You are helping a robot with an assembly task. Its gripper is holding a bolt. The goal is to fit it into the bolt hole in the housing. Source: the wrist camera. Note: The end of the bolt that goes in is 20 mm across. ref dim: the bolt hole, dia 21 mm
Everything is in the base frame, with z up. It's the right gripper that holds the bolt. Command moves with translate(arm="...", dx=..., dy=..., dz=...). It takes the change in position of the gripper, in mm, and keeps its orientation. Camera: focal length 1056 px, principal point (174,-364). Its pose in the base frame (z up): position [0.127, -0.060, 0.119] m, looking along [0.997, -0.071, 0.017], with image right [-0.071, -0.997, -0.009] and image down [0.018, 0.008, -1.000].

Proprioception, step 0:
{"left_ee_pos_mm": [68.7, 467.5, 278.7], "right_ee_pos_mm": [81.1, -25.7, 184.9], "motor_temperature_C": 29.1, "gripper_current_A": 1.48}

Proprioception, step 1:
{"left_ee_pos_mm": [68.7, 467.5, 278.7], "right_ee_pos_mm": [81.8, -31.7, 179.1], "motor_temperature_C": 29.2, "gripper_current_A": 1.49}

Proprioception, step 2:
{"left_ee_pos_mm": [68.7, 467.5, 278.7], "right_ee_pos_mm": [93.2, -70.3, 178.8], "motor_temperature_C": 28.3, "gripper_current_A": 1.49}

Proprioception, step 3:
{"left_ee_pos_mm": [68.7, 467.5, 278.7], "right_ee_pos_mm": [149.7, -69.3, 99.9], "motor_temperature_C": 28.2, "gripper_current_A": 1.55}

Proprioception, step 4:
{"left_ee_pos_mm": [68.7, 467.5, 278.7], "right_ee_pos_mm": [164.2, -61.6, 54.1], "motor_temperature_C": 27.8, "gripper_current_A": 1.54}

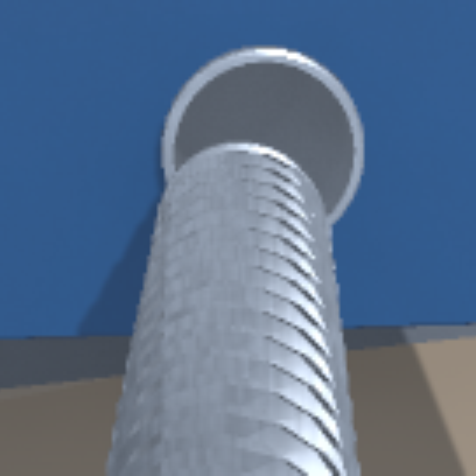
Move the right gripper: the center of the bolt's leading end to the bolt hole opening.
translate(arm="right", dx=1.1, dy=-2.8, dz=7.4)
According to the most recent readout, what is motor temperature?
27.8 C
